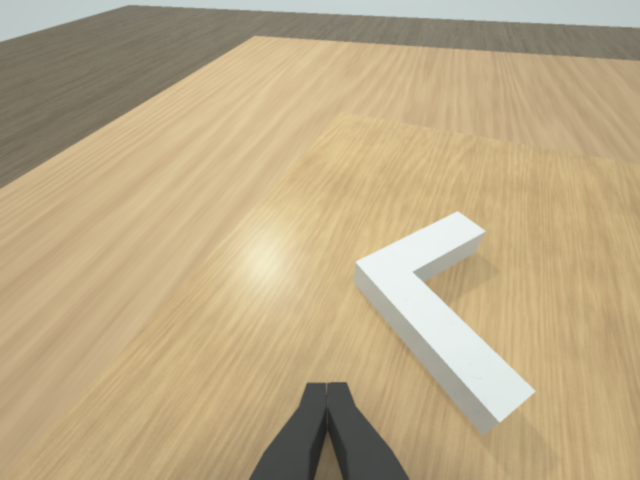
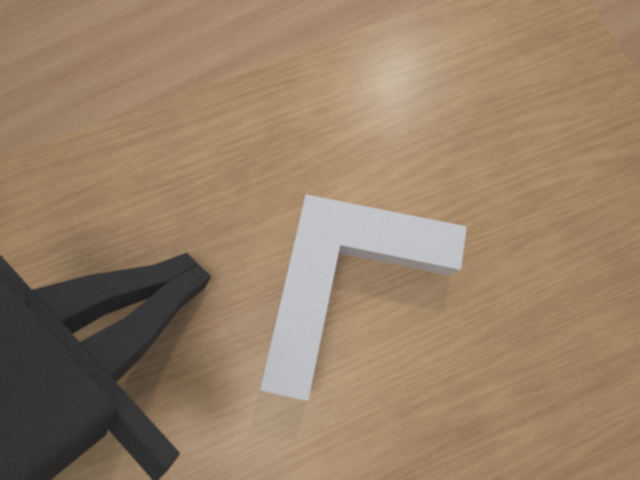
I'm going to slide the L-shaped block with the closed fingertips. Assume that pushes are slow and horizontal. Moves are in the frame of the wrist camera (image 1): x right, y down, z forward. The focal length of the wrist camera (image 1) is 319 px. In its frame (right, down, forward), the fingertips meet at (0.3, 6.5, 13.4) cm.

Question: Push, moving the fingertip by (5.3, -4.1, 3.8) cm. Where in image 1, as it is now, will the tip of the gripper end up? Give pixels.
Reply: (423, 284)

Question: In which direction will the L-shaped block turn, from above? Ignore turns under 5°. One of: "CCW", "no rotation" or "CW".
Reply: CW
